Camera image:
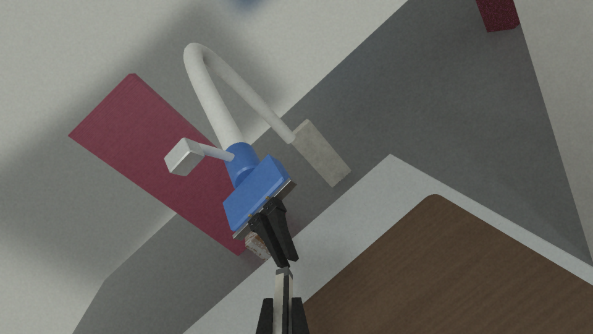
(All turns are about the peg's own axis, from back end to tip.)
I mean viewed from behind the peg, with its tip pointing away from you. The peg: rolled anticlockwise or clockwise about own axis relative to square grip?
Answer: anticlockwise
